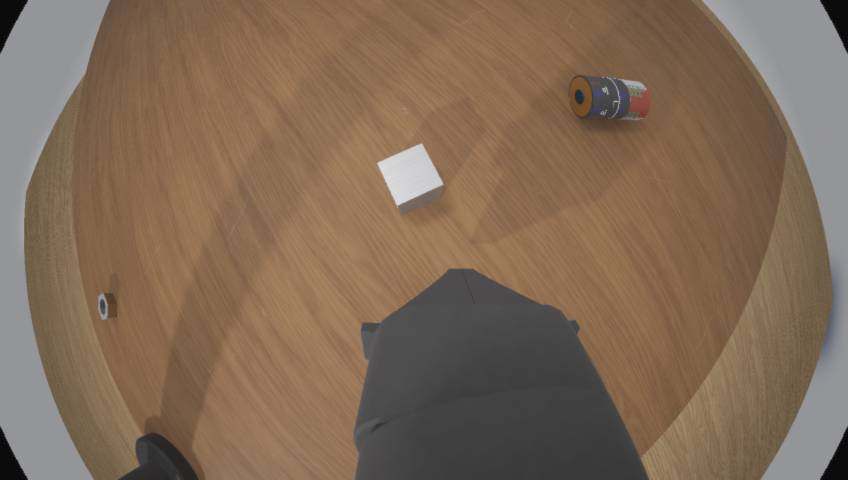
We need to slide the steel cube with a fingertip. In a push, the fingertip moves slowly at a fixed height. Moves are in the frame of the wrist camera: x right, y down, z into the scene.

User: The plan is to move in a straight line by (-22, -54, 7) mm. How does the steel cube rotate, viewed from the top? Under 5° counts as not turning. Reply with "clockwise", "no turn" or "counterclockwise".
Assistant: counterclockwise
